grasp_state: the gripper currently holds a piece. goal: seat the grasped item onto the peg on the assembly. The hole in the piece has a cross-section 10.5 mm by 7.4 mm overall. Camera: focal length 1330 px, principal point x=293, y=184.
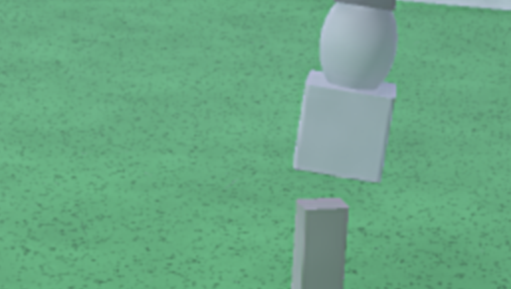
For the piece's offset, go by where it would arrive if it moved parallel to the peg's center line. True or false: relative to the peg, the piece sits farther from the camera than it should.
True

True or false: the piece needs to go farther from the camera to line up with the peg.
False

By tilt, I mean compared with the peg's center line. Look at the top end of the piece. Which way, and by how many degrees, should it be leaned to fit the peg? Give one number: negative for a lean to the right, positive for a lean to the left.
+5.2°

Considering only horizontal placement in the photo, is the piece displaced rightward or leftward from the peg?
It's displaced rightward.

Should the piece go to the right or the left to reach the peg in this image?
The left
